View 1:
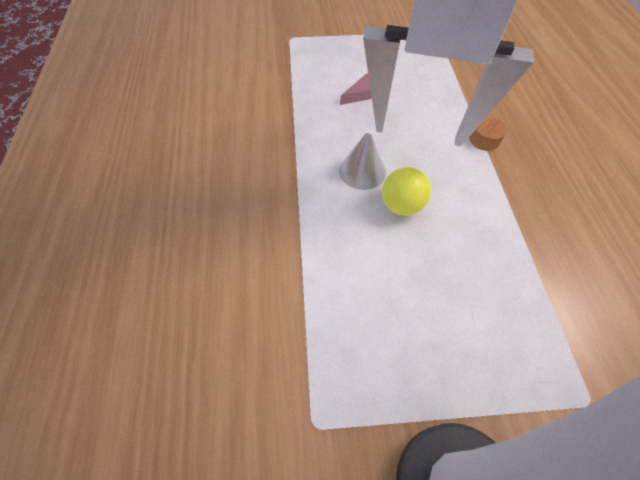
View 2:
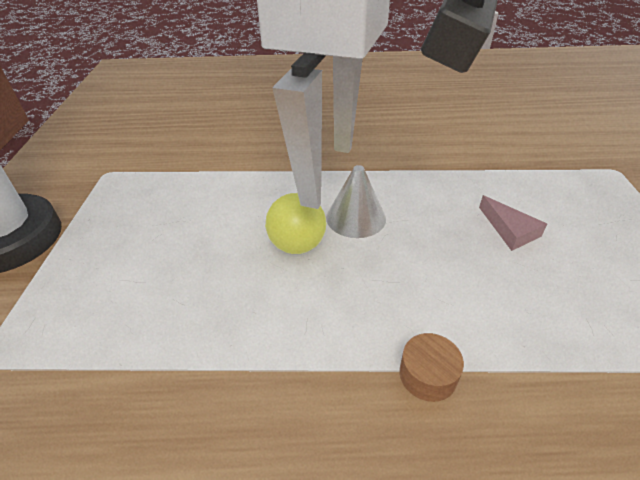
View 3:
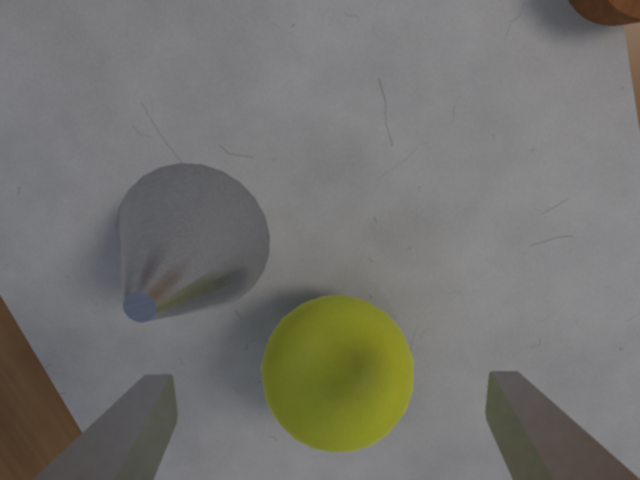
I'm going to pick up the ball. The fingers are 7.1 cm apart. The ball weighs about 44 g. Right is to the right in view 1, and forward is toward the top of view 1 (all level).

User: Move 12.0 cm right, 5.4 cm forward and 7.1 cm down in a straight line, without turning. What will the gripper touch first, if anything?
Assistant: Nothing
